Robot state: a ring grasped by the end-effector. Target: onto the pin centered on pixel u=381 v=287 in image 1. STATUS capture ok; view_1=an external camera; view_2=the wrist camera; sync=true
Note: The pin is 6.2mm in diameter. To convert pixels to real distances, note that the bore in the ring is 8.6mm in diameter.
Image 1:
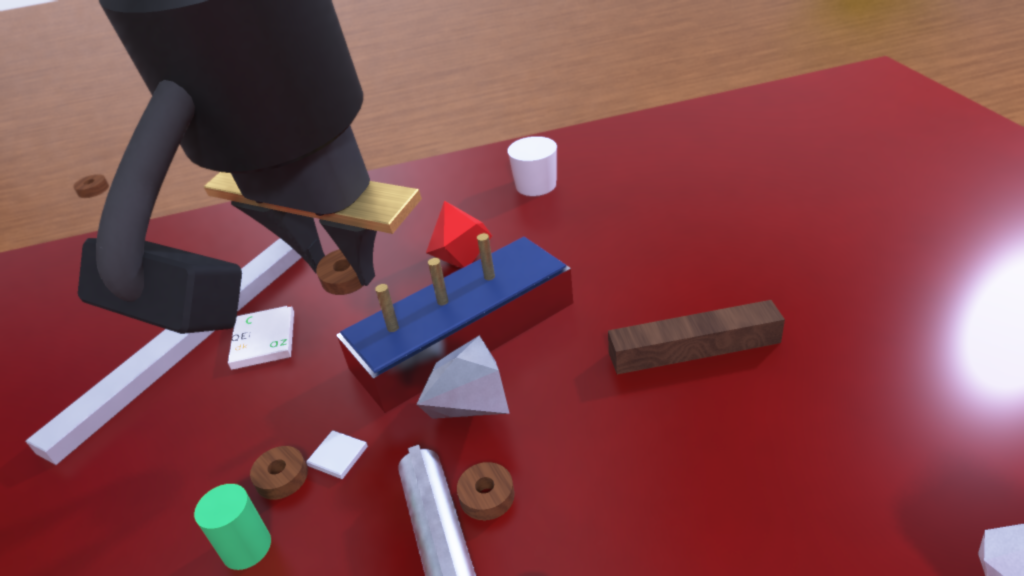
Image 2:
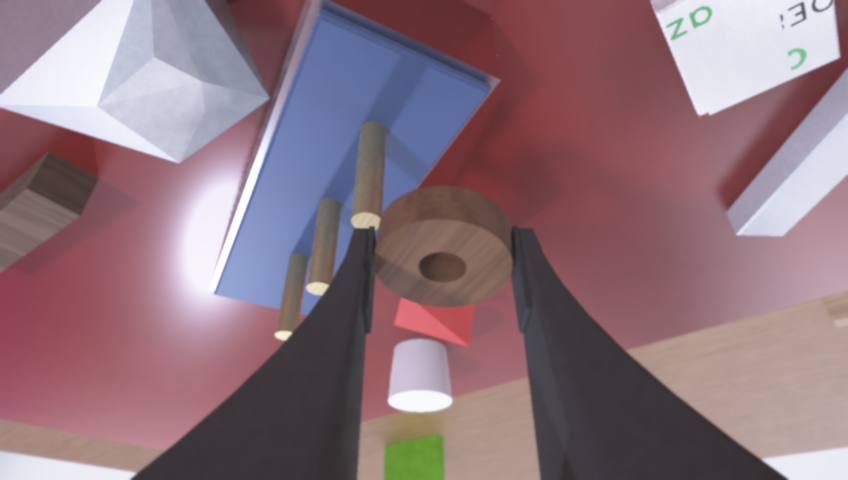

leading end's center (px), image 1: [346, 277]
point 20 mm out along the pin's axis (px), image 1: [372, 255]
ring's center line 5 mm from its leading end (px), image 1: [343, 270]
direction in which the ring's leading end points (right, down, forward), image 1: [0.10, 0.69, 0.72]
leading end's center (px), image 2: [443, 233]
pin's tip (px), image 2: [366, 222]
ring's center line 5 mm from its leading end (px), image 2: [443, 253]
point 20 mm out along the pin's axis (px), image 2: [359, 309]
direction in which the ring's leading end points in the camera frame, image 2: [0.07, -0.74, 0.67]
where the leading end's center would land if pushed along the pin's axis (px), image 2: [442, 204]
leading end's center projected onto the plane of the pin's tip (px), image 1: [349, 288]
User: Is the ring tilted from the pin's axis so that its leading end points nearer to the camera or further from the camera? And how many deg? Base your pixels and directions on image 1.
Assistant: further, 7°
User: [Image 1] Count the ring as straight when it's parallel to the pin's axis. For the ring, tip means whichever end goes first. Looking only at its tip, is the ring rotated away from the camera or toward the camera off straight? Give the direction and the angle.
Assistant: Away from the camera, 7°
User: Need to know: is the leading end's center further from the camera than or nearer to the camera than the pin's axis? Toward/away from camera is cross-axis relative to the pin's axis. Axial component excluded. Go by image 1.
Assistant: further
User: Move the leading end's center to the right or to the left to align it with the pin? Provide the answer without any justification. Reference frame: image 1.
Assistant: right
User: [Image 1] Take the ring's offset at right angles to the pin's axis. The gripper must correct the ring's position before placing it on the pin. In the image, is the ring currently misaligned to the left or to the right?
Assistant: To the left
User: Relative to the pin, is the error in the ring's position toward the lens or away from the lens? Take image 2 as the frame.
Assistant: Toward the lens
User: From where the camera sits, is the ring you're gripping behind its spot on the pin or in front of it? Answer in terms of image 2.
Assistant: In front
